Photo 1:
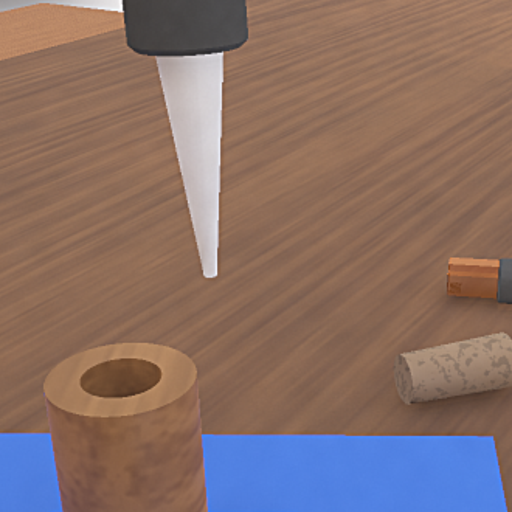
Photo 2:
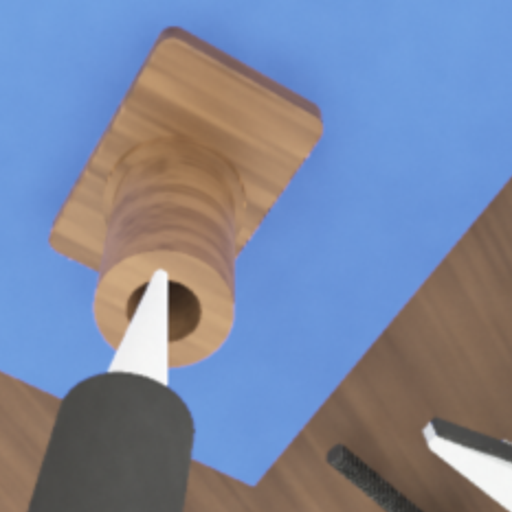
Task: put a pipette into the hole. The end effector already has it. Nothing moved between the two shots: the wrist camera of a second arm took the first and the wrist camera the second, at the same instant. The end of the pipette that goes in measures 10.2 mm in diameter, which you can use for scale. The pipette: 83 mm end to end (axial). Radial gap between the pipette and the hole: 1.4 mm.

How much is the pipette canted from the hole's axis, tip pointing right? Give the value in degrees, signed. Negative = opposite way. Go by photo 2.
4
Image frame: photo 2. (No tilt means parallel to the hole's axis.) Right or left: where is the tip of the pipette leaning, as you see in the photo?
right
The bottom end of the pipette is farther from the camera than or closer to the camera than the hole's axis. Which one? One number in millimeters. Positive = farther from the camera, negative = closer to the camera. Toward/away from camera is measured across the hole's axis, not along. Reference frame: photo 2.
-16.2
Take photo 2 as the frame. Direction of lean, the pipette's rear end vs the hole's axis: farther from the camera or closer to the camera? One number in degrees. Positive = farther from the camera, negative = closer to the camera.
0
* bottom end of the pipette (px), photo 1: (210, 275)
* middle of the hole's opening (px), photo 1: (121, 377)
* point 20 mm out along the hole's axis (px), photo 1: (107, 264)
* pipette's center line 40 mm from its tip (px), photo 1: (186, 20)
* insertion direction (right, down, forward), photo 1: [0.00, 0.89, 0.45]
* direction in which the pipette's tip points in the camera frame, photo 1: [0.03, 0.92, 0.40]
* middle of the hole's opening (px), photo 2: (163, 311)
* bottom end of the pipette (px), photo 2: (160, 276)
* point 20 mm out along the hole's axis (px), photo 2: (157, 380)
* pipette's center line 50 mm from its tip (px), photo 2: (110, 494)
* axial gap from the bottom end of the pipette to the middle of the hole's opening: 14.8 mm
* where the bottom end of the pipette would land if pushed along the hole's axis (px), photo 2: (165, 228)
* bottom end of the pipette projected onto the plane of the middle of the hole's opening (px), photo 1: (216, 355)
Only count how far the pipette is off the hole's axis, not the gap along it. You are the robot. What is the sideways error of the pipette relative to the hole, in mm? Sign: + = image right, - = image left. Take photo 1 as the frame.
+15.7 mm
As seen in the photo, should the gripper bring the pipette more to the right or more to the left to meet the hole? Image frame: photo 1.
It should bring it more to the left.
